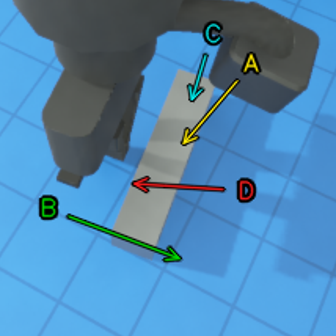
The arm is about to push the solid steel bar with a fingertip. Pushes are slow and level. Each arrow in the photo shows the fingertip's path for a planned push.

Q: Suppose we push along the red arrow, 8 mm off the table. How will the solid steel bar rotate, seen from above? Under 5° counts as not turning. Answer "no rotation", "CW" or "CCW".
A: CW

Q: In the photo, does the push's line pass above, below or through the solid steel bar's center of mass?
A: Below it

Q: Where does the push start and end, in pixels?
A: From [223, 189] to [134, 183]
